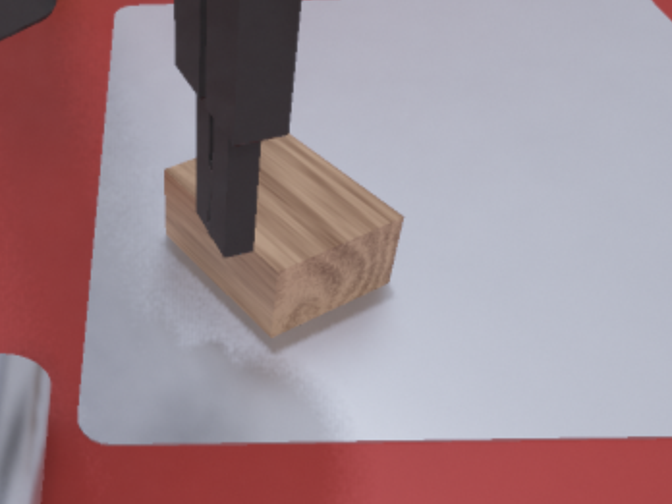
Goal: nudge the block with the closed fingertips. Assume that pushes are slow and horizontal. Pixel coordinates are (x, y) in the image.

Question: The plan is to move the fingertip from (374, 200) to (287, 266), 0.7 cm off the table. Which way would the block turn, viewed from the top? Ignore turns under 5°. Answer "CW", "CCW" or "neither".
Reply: CW
